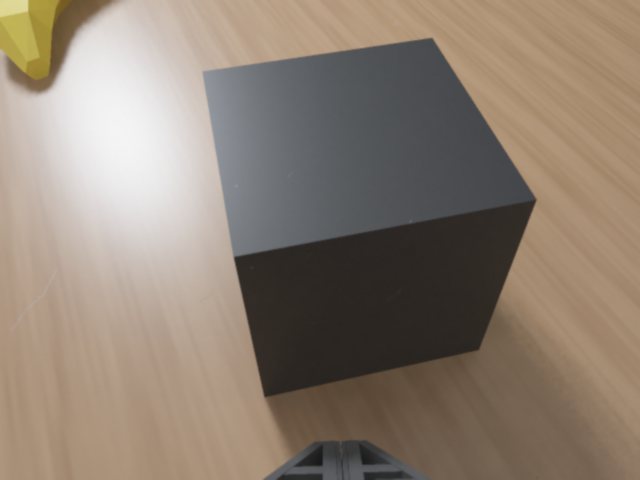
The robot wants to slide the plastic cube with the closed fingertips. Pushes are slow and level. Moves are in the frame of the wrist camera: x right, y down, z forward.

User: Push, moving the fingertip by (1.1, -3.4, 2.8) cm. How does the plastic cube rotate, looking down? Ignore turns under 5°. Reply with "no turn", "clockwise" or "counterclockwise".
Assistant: counterclockwise
